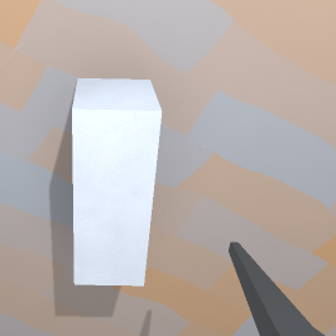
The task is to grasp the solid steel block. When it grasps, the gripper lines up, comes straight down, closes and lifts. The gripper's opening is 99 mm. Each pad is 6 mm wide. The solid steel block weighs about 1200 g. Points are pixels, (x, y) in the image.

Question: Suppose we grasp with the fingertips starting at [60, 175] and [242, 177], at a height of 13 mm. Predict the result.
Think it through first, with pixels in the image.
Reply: Way in: clear.
The fingers overlap it by 27 mm from their tips.
Width at the pads: 37 mm
Once gripped, the pads press on it head-on.
Weight: about 1200 g
Center of mass: [111, 184], 1 mm horizontally from the middle of where it's gripped
The pads can hold that.
Answer: It's held firmly, and lifts cleanly.
